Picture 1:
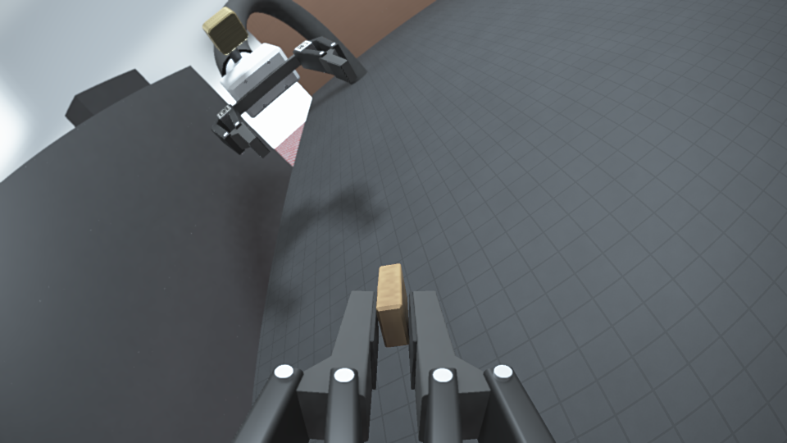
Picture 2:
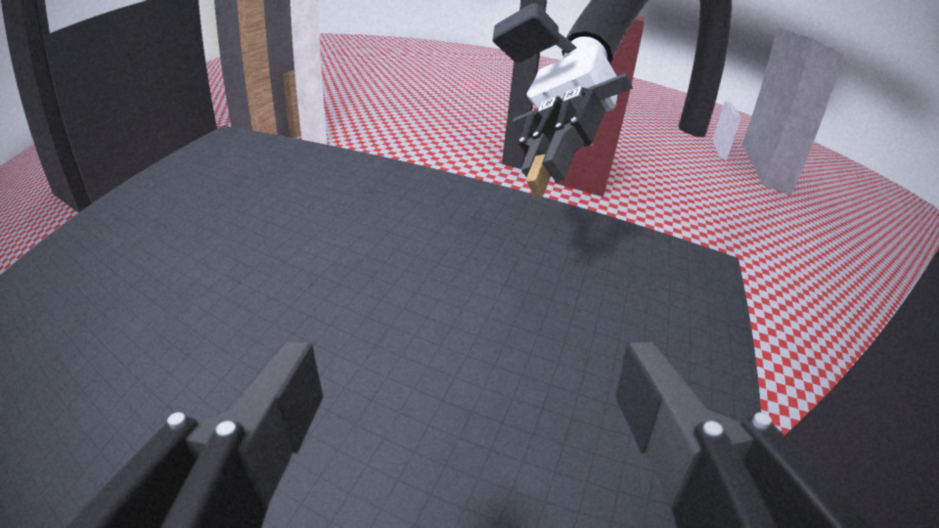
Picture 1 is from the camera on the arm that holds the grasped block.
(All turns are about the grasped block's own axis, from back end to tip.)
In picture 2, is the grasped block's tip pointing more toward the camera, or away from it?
toward

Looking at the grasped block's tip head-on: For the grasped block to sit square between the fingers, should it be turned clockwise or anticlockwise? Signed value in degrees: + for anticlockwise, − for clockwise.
10.2

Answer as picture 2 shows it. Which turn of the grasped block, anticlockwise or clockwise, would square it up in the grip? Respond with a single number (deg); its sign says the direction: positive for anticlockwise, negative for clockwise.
10.2

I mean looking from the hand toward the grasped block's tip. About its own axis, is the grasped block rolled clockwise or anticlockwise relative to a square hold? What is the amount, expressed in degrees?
anticlockwise, 10.2°

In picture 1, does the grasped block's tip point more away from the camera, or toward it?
away
